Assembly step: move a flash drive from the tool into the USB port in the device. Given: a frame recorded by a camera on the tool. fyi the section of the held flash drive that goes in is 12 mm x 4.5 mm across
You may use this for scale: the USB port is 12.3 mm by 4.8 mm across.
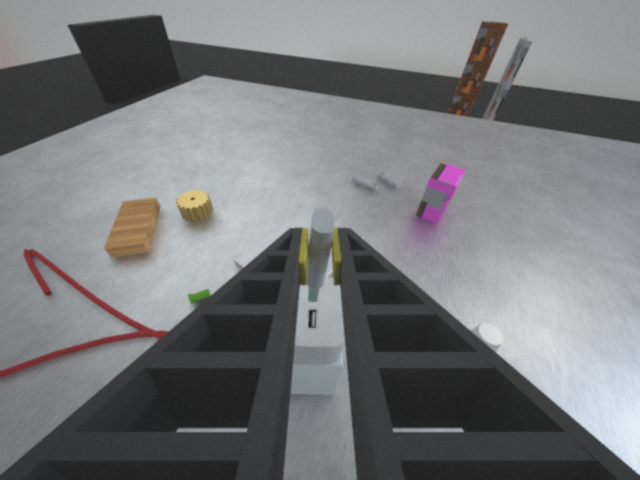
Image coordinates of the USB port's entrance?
[312, 318]

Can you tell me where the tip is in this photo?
[312, 291]

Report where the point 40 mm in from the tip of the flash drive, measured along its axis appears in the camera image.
[322, 227]

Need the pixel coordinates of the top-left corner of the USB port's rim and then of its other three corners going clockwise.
[308, 309], [316, 309], [315, 328], [307, 327]

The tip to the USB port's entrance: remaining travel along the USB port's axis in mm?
41.0 mm

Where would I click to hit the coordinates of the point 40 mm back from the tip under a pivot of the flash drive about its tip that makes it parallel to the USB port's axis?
[315, 232]

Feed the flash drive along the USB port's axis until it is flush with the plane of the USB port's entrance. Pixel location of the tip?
[310, 330]

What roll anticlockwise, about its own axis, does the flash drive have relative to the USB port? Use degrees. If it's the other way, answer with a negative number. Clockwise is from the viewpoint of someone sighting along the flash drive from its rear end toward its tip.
+1

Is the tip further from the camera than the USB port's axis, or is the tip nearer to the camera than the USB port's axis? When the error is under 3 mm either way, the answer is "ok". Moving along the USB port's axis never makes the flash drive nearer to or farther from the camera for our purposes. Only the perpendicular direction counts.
Nearer

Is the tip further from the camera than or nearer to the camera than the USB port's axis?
Nearer

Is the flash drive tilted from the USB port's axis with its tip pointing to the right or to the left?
Left

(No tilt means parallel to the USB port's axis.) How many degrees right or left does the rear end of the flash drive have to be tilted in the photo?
4° left.

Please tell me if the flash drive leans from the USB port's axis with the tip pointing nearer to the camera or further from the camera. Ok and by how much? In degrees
Nearer, 4 degrees
